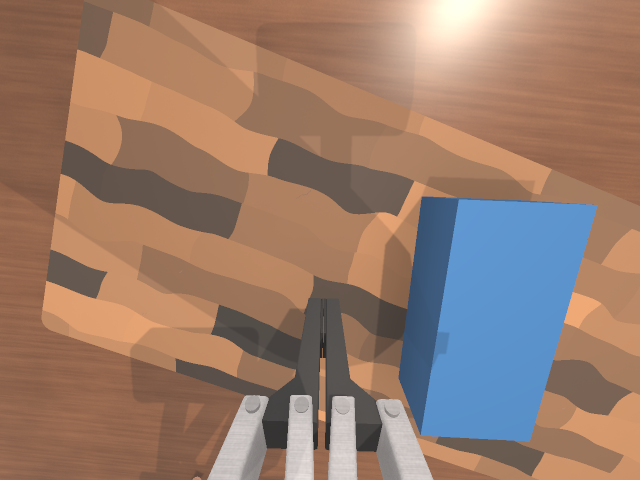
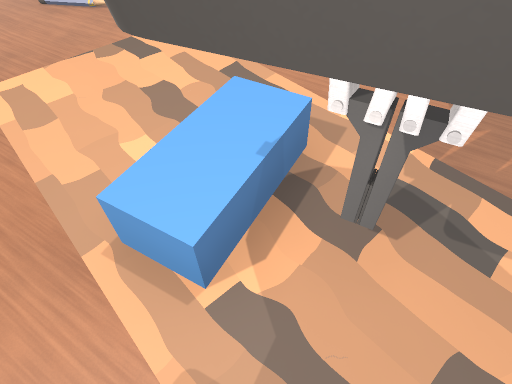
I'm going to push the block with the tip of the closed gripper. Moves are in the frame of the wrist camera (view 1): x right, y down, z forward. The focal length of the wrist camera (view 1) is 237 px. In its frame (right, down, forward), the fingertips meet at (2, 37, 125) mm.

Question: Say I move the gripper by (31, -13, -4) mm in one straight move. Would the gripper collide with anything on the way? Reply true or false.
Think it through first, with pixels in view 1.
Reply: Path of the gripper's tip: (323, 310) to (383, 286)
Height above the table: 24 mm to 24 mm
Nothing is in the way.
Answer: false
